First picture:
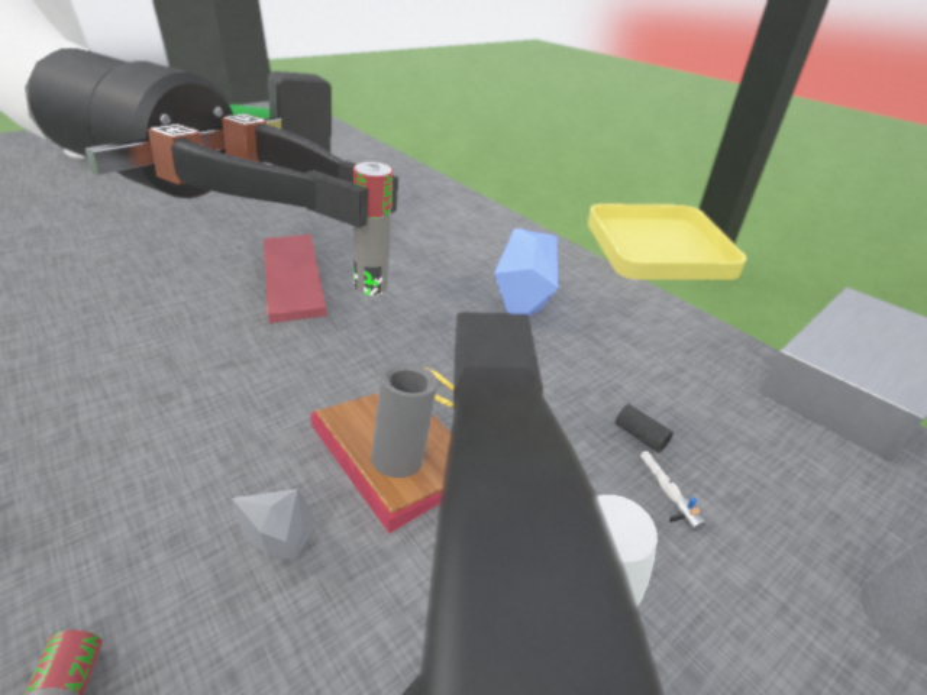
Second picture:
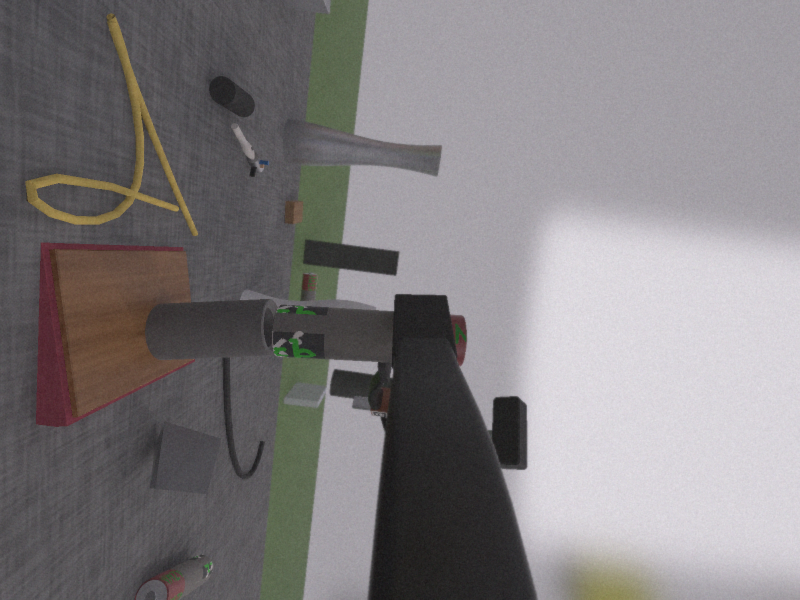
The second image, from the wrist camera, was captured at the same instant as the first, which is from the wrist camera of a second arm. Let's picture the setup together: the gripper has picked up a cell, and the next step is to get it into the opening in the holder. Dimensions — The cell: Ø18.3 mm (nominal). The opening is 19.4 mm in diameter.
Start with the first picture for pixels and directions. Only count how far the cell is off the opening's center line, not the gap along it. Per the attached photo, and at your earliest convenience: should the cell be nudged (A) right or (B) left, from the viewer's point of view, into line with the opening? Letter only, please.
A
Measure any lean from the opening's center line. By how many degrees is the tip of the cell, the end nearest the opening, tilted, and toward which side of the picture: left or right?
4° to the right
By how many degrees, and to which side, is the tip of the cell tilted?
4° to the right
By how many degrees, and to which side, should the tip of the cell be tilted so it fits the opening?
4° to the left
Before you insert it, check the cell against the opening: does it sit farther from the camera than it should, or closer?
Farther
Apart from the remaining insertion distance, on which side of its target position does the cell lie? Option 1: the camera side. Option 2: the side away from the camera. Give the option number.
2
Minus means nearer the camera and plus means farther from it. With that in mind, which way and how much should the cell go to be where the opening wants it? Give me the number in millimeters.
-51.1 mm
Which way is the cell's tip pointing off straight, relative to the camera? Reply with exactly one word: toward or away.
away
